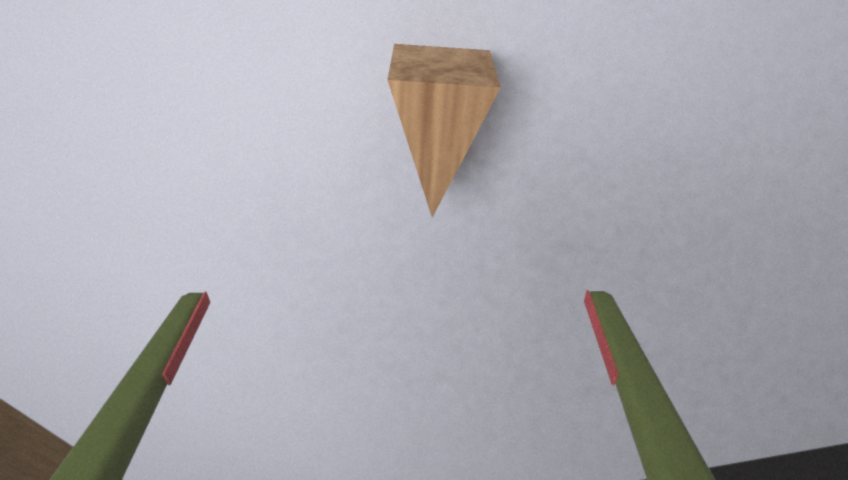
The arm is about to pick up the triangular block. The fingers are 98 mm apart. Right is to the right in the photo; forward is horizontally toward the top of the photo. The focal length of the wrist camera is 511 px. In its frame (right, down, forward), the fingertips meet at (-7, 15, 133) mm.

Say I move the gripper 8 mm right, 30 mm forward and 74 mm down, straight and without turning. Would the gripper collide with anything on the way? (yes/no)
no

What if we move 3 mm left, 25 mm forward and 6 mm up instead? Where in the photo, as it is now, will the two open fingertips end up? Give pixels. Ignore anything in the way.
(156, 232) and (598, 229)

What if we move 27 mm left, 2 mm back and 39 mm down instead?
(168, 217) and (469, 215)

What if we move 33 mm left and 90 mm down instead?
(204, 140) and (447, 138)

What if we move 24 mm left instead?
(116, 296) and (490, 294)

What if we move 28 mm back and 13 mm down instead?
(246, 332) and (557, 331)

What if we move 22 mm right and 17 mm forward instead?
(279, 245) and (689, 243)
